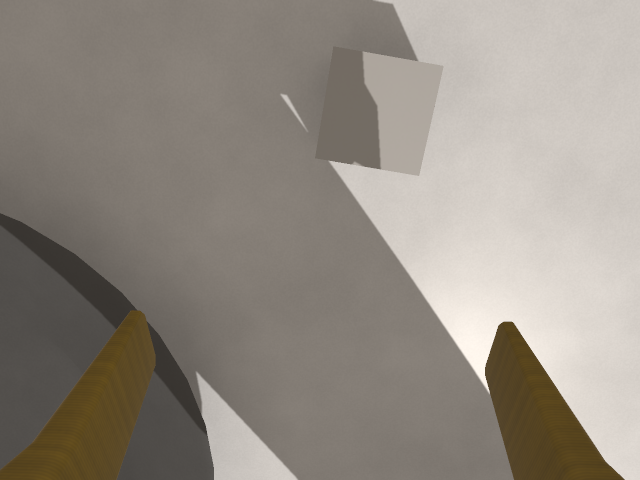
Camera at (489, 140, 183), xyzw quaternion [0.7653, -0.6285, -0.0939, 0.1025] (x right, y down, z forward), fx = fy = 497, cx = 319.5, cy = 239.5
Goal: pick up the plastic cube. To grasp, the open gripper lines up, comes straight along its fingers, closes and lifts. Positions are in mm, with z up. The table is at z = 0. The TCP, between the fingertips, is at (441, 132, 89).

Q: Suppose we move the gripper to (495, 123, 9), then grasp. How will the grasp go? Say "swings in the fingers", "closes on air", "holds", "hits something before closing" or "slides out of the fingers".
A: holds

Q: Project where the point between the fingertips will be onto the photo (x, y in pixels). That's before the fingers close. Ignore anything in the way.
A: (380, 88)

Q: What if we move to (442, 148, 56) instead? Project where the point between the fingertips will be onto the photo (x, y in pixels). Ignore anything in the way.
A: (265, 268)

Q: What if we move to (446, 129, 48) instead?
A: (335, 259)

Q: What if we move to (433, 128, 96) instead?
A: (329, 398)

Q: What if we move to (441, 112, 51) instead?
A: (392, 291)
